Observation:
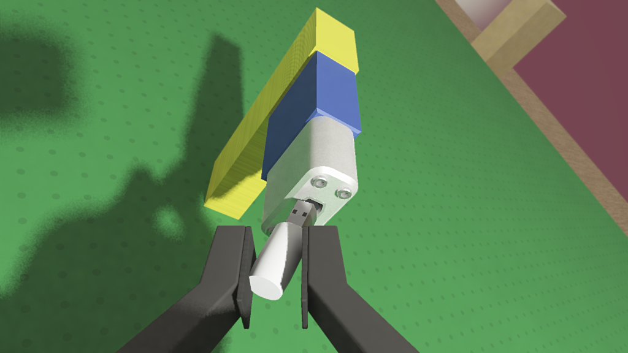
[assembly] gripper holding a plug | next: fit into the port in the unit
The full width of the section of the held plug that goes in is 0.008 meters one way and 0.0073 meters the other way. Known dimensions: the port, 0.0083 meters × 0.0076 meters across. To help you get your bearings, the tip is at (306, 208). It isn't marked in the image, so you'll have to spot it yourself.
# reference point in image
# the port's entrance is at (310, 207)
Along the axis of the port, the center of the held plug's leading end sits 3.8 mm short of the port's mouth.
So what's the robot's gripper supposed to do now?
Swing the plug's rear end 20° to the right, pivoting on its tip. Roll it 33° clockwise, as seen from its rear end. Shift the plug 1 mm to the right and 4 mm further from the camera. Then guide it straight in.
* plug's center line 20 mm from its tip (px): (282, 252)
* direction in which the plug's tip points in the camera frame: [0.35, -0.63, 0.69]
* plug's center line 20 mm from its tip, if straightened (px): (304, 257)
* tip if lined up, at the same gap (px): (310, 215)
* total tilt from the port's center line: 20°
